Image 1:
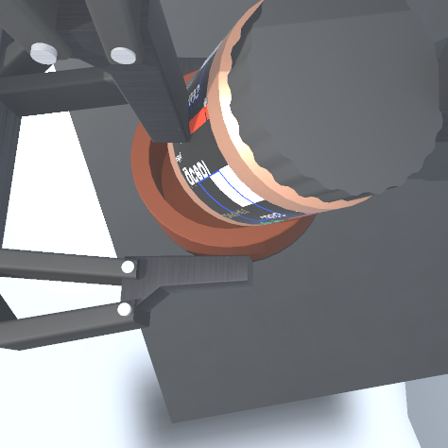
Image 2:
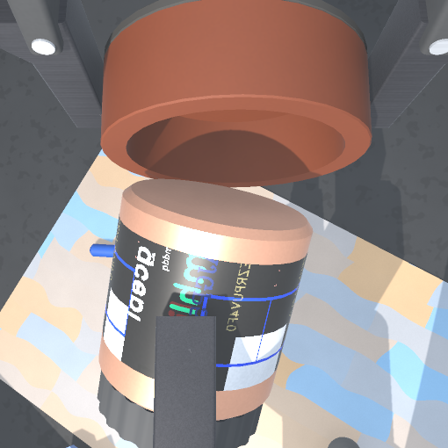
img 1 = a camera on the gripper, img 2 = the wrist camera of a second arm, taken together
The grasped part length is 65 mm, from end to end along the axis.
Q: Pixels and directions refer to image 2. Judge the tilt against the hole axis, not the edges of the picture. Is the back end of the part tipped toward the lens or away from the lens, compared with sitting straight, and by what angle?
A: Away from the lens, 25.4°
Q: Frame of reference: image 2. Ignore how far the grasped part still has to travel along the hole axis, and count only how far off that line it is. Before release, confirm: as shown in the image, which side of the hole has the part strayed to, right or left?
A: Left
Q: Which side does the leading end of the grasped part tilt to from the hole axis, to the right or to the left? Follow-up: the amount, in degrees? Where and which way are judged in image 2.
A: Right, 11.8°
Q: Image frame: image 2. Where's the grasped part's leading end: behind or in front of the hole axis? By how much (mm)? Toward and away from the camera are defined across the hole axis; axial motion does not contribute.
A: Behind, 6.2 mm
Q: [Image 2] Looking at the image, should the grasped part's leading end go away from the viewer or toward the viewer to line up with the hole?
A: Toward
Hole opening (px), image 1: [230, 150]
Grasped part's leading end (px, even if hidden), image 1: [246, 146]
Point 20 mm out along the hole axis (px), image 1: [224, 122]
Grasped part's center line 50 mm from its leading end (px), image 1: [320, 101]
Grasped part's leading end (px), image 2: [219, 201]
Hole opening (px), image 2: [234, 153]
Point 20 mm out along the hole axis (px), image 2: [235, 227]
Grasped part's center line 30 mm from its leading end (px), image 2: [199, 299]
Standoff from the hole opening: 11.6 mm
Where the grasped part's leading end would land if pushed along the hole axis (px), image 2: [219, 161]
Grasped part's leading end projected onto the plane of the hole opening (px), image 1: [248, 161]
